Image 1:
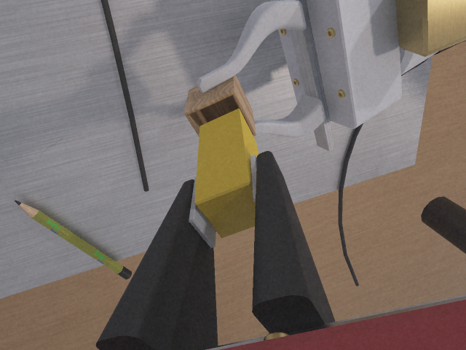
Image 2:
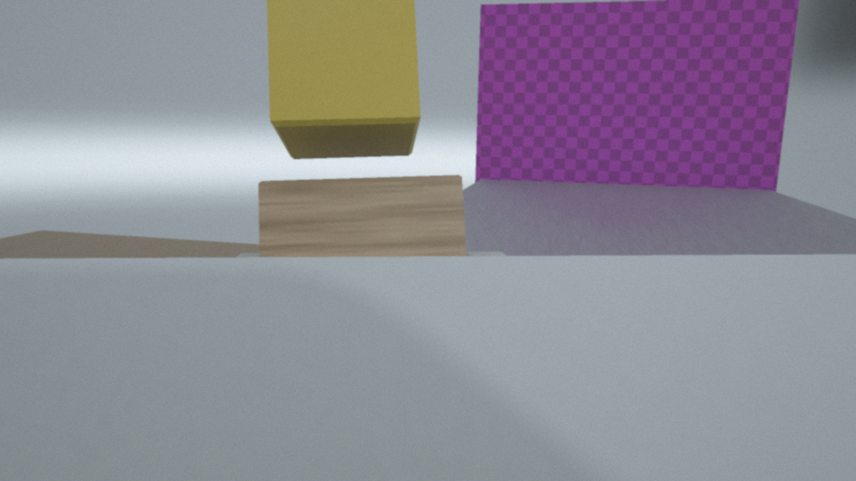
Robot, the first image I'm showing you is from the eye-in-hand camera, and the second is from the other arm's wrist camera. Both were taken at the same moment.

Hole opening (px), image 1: (221,125)
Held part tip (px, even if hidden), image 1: (228,133)
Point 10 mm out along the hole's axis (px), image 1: (221,135)
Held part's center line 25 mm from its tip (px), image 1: (230,163)
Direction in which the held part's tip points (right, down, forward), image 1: [-0.05, -0.62, 0.79]
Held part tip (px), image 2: (349,142)
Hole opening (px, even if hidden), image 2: (363,197)
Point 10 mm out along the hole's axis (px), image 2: (361,136)
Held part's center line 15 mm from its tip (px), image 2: (345,50)
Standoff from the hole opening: 8 mm
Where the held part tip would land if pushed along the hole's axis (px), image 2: (351,193)
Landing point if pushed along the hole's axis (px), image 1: (228,125)
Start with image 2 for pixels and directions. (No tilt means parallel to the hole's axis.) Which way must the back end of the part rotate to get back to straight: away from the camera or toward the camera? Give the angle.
Away from the camera, 2°
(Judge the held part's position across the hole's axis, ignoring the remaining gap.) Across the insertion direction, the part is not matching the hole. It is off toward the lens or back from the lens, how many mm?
Toward the lens, 3 mm.
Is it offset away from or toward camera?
Toward
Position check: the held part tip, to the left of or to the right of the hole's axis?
Left
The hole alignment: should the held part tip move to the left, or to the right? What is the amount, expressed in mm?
Right, 2 mm
